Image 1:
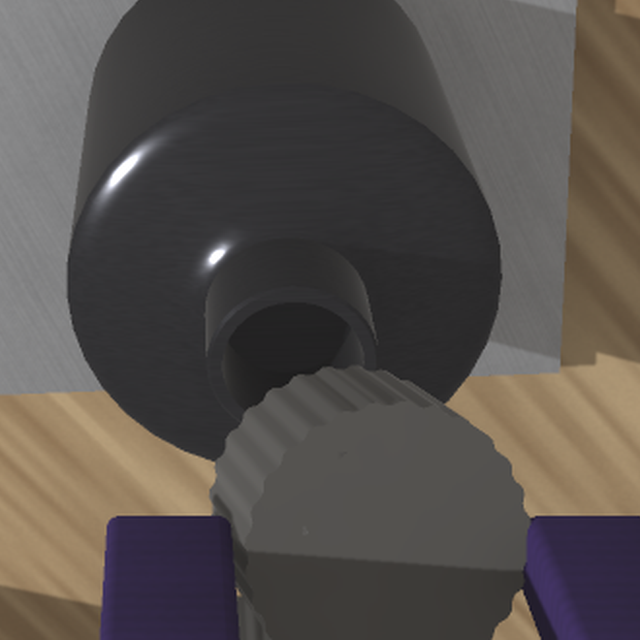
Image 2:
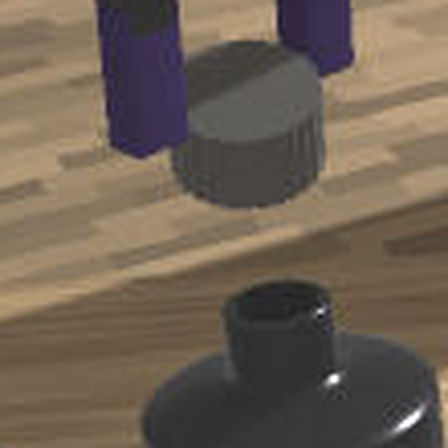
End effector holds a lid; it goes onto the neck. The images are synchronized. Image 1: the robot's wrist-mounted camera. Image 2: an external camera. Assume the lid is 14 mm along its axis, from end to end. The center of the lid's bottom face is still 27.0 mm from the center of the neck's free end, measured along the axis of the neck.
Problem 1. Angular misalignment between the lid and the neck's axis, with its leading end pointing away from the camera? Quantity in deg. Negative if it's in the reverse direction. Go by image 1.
16.1

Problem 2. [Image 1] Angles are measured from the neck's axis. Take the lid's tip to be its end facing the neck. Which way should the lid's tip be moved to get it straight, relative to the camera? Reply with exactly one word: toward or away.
toward

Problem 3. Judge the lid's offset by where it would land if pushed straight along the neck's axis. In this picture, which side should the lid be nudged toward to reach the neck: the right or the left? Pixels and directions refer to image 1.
It should be nudged toward the left.

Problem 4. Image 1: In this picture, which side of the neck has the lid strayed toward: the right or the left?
It has strayed toward the right.

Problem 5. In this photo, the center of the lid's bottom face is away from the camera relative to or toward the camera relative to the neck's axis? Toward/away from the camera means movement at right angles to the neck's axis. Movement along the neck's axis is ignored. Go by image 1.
toward
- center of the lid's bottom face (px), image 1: (341, 499)
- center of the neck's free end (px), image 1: (293, 365)
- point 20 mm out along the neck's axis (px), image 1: (305, 471)
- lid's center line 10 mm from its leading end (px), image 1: (374, 532)
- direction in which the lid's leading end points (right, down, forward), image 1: [-0.18, -0.10, 0.98]
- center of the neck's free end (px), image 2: (276, 302)
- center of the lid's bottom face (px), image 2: (248, 157)
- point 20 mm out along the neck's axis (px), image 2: (259, 190)
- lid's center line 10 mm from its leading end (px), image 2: (244, 110)
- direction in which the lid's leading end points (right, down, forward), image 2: [-0.06, 0.73, 0.68]
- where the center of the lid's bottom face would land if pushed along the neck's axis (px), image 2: (270, 311)
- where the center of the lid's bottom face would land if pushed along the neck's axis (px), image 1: (319, 351)
